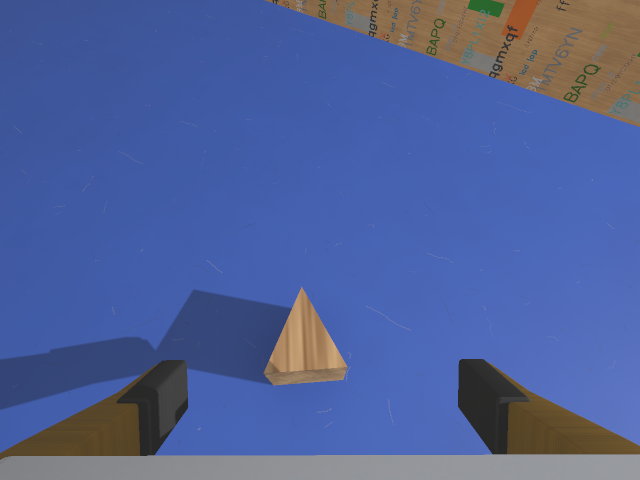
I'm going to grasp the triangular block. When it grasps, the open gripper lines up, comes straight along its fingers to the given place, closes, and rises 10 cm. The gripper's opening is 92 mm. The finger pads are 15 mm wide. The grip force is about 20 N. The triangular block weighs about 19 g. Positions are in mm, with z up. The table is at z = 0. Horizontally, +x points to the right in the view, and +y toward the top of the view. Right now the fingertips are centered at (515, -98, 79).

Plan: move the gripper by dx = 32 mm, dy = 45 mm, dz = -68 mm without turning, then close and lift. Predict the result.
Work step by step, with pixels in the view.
Open fingertips: (299, 318) and (455, 317)
Their height above the table: 11 mm
Way in: a finger hits the triangular block at (291, 359).
Answer: A finger hits the triangular block on the way in.

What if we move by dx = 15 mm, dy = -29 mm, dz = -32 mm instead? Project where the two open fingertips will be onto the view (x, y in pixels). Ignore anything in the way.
(240, 478) and (484, 478)

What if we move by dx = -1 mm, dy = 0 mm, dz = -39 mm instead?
(216, 398) and (424, 397)

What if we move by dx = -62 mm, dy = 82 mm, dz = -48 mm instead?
(141, 248) and (295, 247)

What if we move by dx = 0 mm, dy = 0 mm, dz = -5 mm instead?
(192, 386) and (452, 385)
